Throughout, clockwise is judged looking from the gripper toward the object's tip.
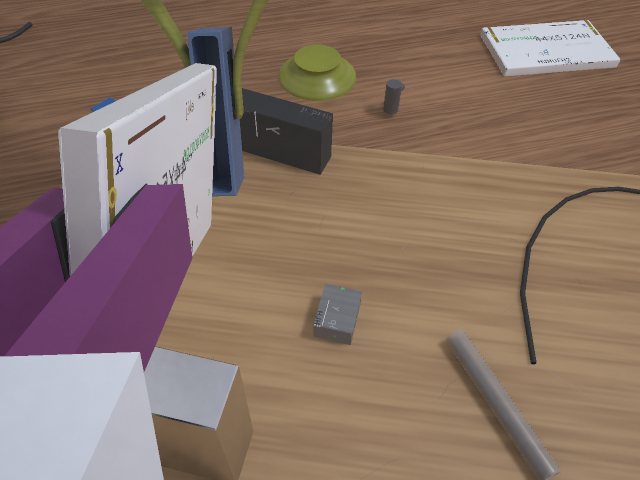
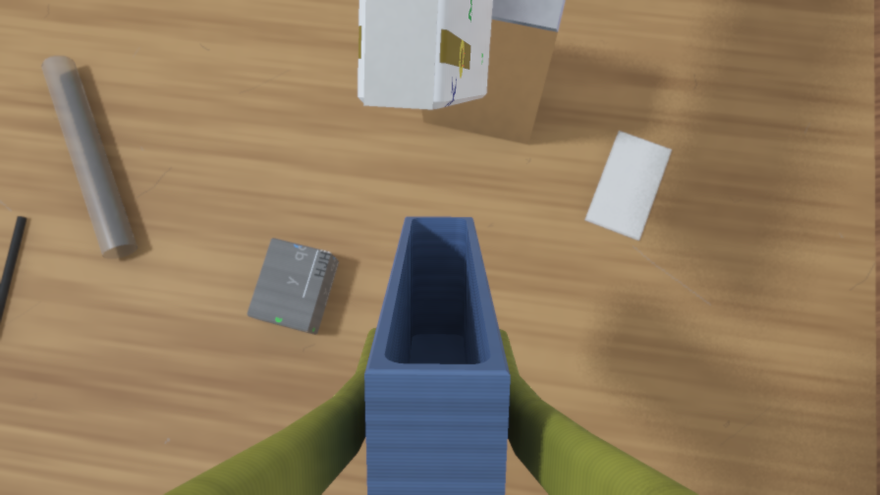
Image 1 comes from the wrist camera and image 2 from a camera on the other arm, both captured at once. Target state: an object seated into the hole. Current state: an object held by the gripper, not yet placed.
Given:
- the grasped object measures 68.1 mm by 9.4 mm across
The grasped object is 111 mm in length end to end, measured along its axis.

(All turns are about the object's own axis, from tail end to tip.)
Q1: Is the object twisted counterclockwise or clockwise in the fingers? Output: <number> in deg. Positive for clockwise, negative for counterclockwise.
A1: 8
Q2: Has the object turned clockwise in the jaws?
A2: yes
